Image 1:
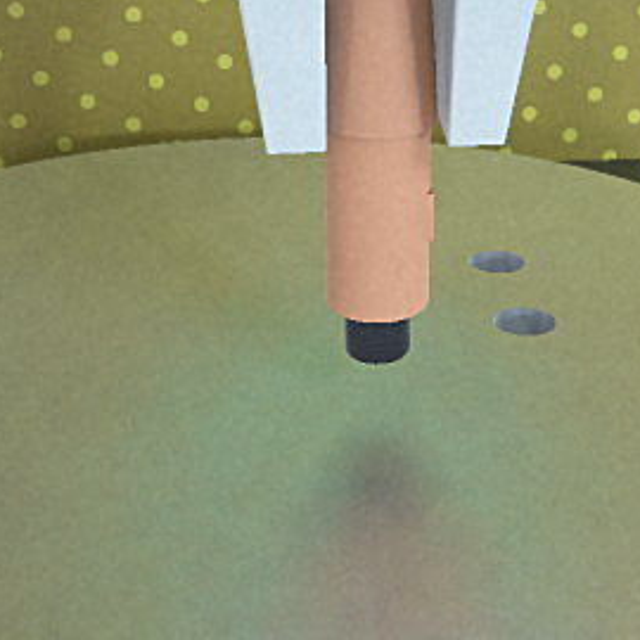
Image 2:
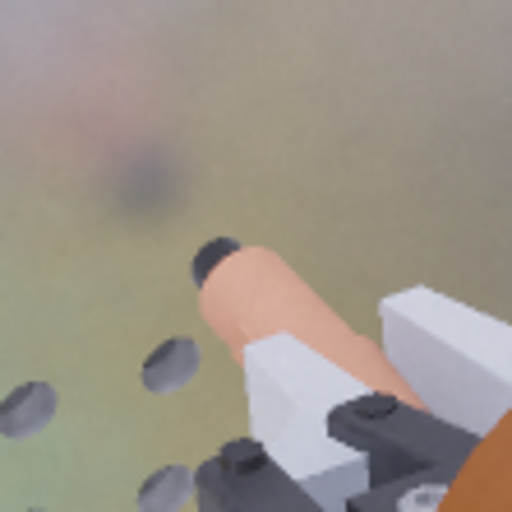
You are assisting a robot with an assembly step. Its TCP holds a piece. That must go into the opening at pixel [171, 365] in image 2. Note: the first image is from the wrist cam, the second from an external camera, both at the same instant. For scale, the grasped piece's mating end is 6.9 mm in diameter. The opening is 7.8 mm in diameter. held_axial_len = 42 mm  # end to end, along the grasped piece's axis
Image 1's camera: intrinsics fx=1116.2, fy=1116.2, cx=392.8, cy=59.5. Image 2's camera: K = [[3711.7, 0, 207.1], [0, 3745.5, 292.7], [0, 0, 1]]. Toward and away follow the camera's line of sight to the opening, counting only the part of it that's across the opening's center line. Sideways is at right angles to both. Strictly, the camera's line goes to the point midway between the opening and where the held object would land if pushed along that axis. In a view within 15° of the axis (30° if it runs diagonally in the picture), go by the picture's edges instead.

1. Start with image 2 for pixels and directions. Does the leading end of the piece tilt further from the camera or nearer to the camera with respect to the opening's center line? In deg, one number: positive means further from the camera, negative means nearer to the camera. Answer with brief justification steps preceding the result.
Leading end at (216, 262)
10 mm back along its center line: (261, 308)
If it were straight, that would be at (261, 311)
The difference has a component of 1.9 px nearer to the camera
At about 6.27 px/mm, that's 1.9 / 6.27 = 0.3 mm
Its rear end leans asin(0.3 / 10) = 2° that way, so its leading end points further from the camera
So: 2

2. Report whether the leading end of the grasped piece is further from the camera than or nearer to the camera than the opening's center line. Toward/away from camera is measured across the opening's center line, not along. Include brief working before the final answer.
Image 2: leading end at (216, 262), opening at (171, 365)
Image 1: leading end at (377, 348), opening at (375, 327)
Let g be the gap along the axis, d the offset away from image 2's camera, and s the offset to the right in image 2
s ≈ 11.5 mm
In image 2 it looks -5.2 mm out along the axis: 0.73 g + 0.69 d - 0.01 s = -5.2
In image 1 it looks 0.2 mm across the axis (right is positive): -0.62 d - 0.78 s = 0.2
Solving: g = 7.0 mm, d = -14.8 mm
So: nearer
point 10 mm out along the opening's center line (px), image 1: (375, 251)
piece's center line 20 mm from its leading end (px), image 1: (377, 170)
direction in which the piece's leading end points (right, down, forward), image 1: [0.00, 0.97, 0.26]
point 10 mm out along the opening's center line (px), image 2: (213, 414)
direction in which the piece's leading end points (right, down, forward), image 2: [-0.49, -0.51, 0.71]
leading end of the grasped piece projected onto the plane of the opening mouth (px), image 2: (186, 230)
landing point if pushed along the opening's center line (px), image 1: (377, 407)
